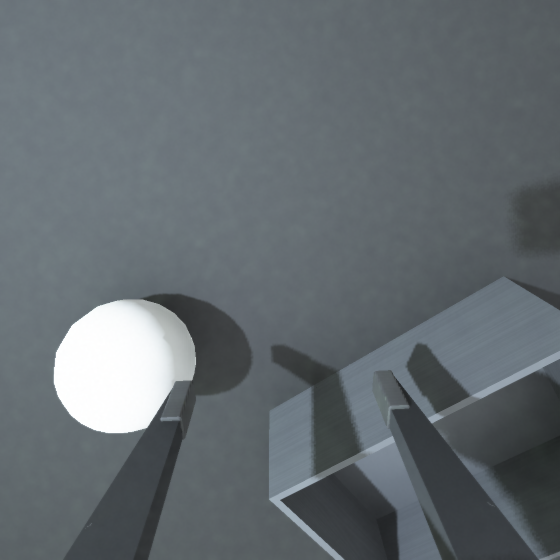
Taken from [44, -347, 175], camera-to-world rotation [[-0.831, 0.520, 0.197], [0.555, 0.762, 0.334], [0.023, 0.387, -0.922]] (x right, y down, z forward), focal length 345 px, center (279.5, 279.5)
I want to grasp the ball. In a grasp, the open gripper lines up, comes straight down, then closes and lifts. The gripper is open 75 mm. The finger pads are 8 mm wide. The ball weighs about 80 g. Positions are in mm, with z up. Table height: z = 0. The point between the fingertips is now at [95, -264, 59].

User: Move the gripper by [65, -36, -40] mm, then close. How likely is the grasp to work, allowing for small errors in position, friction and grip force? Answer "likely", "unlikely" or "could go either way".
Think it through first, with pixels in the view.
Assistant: Open fingertips: [70, 350] and [212, 343]
Their height above the table: 19 mm
Way in: clear.
The fingers overlap it by 44 mm from their tips.
Width at the pads: 63 mm
Once gripped, the pads press on it head-on.
Weight: about 80 g
Center of mass: [130, 363], 1 mm horizontally from the middle of where it's gripped
The pads can hold that.
Answer: likely

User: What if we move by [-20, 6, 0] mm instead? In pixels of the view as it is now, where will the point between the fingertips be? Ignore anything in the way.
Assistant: [331, 372]

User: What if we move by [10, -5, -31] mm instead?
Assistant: [260, 347]

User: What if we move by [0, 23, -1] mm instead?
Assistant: [312, 418]

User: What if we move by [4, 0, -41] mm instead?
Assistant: [275, 337]

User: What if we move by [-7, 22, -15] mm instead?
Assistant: [319, 389]

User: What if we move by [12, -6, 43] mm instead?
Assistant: [245, 485]
